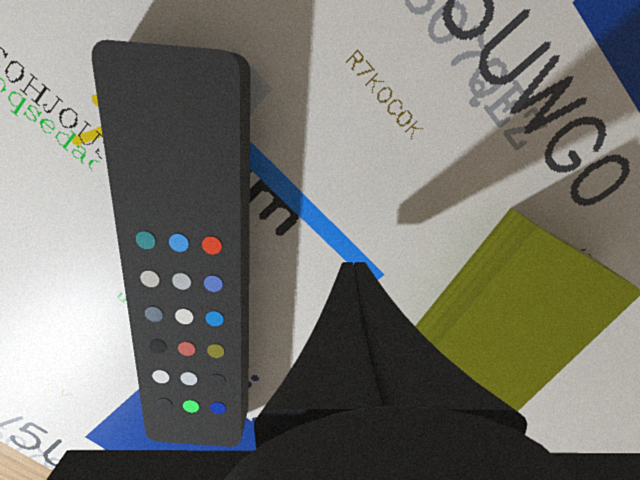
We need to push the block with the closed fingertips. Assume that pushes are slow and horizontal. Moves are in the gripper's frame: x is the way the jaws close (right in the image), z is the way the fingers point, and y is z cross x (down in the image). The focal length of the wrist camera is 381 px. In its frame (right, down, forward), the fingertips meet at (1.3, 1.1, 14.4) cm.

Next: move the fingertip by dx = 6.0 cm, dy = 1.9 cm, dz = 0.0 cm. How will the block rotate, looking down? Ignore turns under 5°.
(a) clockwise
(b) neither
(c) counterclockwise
b
